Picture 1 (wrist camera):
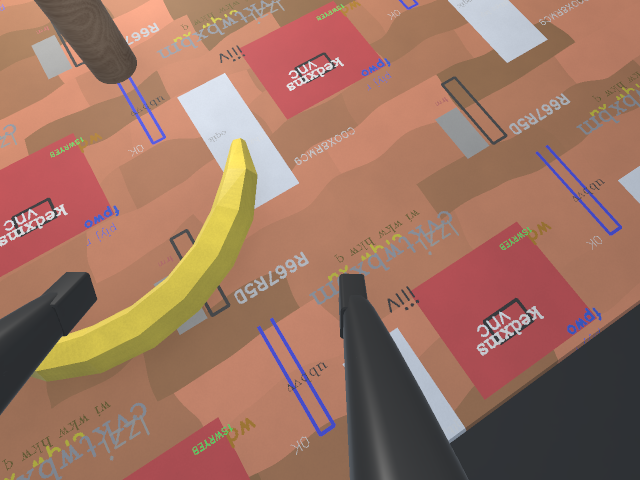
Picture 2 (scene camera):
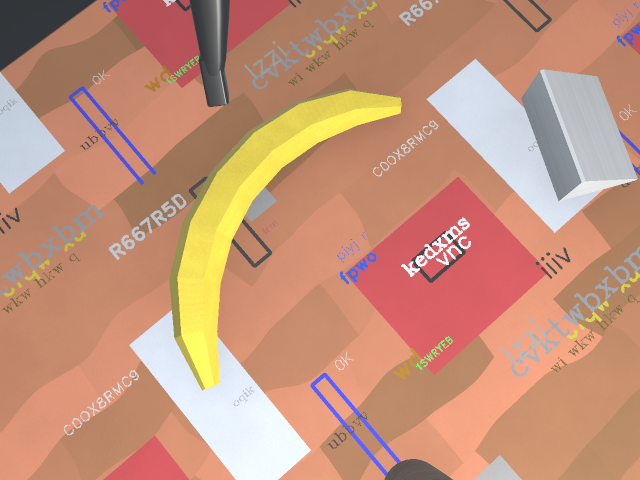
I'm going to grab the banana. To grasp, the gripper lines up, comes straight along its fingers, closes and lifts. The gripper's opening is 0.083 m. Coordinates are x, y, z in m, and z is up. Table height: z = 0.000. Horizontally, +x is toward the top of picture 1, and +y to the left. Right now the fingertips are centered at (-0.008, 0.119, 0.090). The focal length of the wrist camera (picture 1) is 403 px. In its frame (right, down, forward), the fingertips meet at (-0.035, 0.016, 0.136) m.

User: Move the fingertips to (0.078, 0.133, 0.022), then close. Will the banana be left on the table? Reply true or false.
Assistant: true
